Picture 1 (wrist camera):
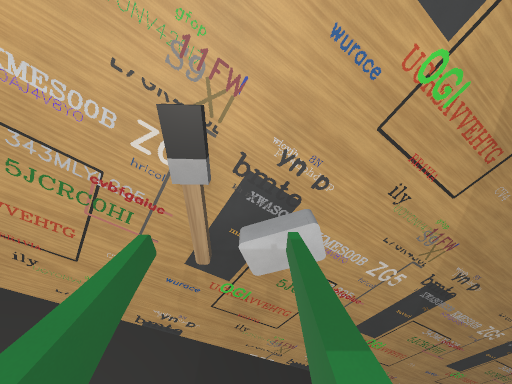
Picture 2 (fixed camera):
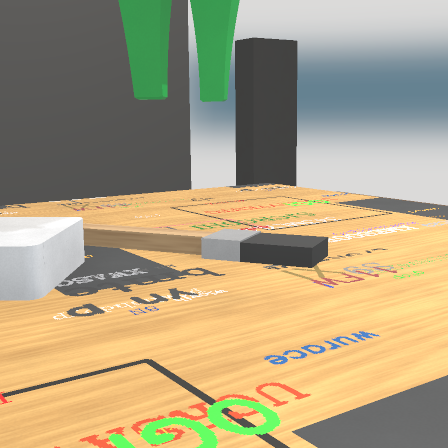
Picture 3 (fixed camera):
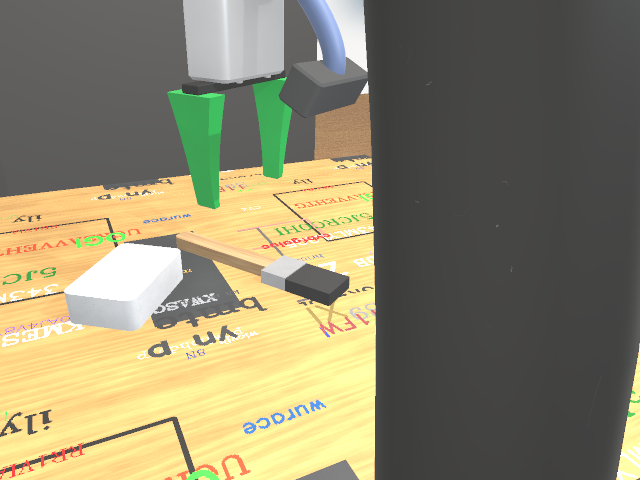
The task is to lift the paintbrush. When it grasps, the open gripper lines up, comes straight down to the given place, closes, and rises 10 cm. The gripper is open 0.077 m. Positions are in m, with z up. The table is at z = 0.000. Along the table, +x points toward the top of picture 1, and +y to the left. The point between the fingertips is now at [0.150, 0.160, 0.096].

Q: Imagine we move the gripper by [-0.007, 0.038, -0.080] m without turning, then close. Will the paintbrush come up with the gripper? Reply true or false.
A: false

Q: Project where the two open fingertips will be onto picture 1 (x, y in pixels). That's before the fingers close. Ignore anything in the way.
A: [156, 190] and [234, 189]

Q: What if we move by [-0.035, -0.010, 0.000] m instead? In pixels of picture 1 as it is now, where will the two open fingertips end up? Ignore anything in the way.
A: [182, 282] and [297, 280]

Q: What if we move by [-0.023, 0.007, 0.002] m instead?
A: [150, 274] and [272, 271]

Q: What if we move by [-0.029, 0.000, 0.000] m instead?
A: [165, 276] and [283, 273]

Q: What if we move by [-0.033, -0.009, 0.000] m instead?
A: [180, 280] and [295, 277]

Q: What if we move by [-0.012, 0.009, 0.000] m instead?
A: [143, 258] and [270, 256]

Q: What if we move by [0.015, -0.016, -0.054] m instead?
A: [201, 180] and [296, 179]

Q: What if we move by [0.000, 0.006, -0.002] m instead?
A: [145, 241] and [276, 238]

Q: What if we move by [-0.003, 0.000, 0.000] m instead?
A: [155, 248] and [286, 245]
